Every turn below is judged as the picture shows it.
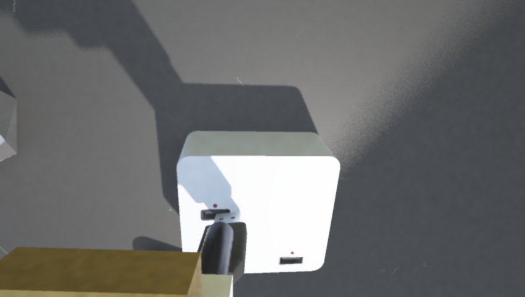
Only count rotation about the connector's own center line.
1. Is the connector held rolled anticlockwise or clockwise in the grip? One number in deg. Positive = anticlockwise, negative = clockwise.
8
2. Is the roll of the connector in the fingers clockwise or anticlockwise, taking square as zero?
Anticlockwise
